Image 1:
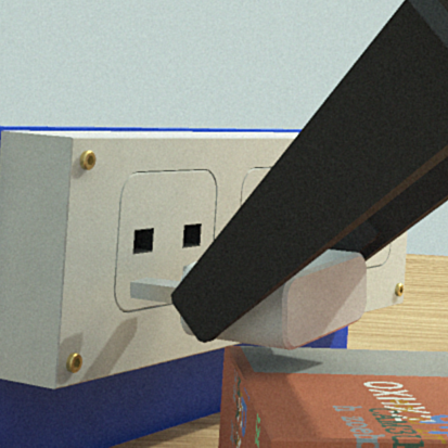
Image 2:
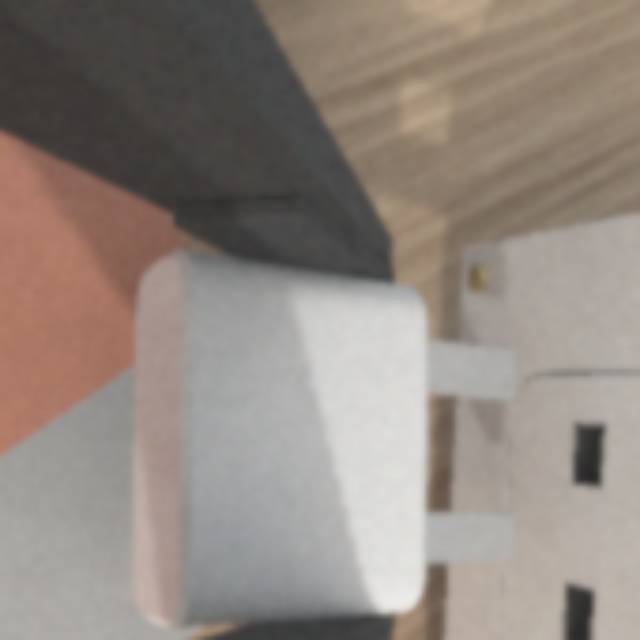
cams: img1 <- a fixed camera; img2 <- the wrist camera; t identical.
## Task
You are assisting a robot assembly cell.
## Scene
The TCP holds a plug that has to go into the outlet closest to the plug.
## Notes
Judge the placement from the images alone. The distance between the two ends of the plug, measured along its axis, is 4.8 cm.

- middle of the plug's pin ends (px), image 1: (163, 279)
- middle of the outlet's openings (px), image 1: (168, 238)
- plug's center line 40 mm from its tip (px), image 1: (299, 296)
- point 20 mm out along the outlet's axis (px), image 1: (233, 246)
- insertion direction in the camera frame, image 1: [-0.88, -0.04, 0.46]
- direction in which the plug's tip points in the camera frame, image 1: [-0.88, -0.02, 0.48]
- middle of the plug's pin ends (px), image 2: (509, 455)
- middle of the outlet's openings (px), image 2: (583, 536)
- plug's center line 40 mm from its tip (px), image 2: (229, 443)
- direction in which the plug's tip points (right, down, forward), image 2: [0.80, 0.01, 0.60]
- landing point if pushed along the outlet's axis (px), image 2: (545, 456)
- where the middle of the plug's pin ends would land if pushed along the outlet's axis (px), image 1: (143, 276)

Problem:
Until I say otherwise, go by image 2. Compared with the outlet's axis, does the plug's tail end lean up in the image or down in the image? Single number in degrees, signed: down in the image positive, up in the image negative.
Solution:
-1

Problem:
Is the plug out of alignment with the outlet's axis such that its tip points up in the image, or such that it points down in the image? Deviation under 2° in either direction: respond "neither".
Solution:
neither

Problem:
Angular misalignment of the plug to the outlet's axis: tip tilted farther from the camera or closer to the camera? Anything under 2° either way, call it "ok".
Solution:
ok

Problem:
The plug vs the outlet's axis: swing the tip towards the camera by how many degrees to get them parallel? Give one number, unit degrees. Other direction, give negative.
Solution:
1

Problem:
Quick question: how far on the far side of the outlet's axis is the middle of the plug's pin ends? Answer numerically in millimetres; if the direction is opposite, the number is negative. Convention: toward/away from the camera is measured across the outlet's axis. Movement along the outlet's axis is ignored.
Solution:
8.0

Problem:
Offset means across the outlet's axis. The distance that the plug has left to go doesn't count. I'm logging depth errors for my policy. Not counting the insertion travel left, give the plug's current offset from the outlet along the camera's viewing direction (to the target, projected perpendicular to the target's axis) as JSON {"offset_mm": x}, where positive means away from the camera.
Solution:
{"offset_mm": 8.0}

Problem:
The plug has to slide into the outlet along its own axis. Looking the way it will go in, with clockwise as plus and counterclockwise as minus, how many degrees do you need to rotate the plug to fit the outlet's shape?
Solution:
+5°

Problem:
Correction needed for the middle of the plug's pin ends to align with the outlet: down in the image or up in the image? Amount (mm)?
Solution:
down, 11.1 mm

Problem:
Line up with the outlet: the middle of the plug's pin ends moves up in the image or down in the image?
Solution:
down
